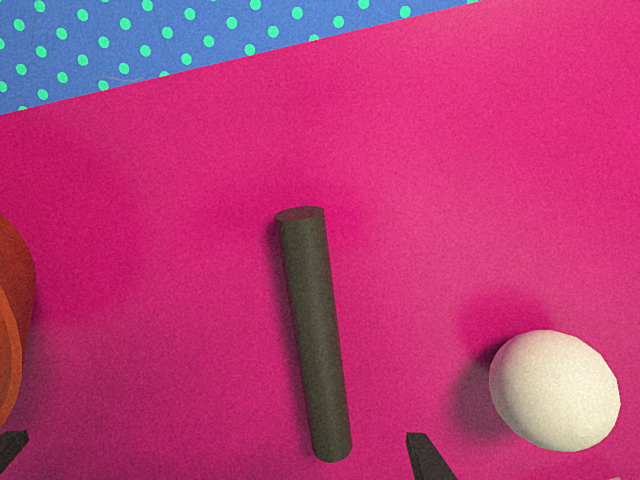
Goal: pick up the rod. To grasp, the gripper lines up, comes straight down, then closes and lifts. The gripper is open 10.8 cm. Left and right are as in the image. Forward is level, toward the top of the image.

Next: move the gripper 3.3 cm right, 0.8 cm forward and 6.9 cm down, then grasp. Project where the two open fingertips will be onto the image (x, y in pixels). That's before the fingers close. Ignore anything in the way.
[205, 296] and [450, 297]

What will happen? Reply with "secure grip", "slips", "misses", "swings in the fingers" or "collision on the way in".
secure grip

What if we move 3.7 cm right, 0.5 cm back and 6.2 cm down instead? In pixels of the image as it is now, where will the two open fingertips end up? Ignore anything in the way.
[212, 331] and [461, 332]
